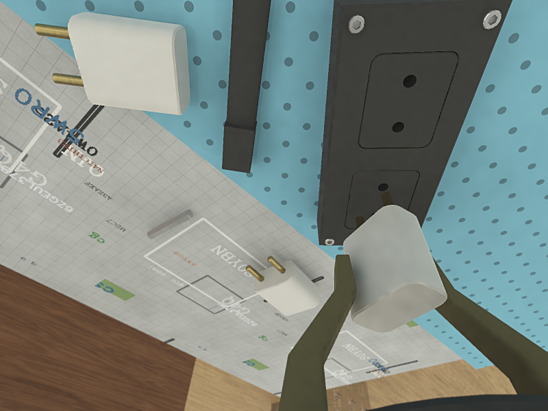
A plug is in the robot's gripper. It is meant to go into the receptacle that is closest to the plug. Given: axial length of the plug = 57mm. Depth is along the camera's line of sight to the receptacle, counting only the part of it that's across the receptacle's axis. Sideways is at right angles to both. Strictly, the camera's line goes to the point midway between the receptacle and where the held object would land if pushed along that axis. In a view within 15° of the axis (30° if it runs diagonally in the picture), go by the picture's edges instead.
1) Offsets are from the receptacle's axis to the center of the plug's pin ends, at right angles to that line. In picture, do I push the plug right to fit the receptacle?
Yes
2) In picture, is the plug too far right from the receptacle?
No
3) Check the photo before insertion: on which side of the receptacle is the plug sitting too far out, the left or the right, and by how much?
The left, 4.1 mm
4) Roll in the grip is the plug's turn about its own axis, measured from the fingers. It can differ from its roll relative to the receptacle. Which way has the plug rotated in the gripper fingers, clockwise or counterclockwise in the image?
Clockwise
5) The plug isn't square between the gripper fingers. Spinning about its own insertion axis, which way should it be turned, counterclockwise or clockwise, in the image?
counterclockwise
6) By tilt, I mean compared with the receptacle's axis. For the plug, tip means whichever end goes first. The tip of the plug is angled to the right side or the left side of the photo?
It is angled to the right side.
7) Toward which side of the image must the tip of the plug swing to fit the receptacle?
Left
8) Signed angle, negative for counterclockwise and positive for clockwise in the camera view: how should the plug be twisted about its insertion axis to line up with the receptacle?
-32°
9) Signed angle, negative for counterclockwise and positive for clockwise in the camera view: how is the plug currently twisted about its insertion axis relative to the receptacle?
32°
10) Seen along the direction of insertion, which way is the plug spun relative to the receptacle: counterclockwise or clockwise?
It's spun clockwise.
